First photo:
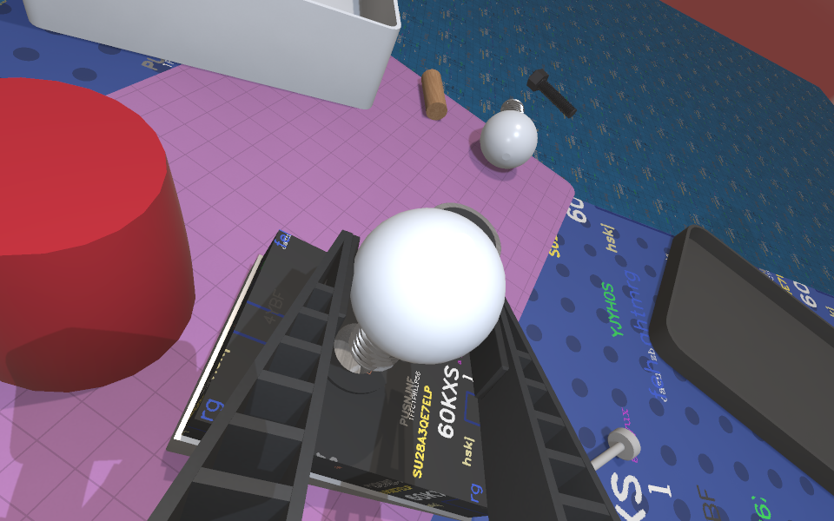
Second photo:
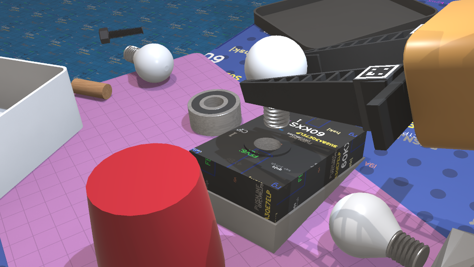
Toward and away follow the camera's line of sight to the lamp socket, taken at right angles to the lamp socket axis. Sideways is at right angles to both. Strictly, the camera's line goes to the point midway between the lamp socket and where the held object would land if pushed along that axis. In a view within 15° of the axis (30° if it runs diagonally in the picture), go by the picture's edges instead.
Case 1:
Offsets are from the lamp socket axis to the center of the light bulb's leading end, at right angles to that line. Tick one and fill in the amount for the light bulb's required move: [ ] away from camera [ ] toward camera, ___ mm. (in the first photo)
Away from camera, 7 mm

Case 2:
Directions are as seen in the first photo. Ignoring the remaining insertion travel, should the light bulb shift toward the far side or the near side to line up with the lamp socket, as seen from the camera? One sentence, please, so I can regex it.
It should shift toward the far side.

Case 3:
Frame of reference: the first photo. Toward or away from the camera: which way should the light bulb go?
Away from the camera

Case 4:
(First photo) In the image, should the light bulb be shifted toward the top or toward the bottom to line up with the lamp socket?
Toward the top

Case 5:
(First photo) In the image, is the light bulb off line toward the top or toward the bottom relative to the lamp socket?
Toward the bottom

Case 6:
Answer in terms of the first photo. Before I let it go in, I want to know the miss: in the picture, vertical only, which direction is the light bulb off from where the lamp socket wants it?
Down

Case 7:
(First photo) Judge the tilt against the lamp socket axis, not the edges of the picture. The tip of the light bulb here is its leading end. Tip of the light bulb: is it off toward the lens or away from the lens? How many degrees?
Away from the lens, 5°

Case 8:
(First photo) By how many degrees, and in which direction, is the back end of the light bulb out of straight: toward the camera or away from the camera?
5°, toward the camera

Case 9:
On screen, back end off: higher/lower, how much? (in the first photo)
Higher, 7°
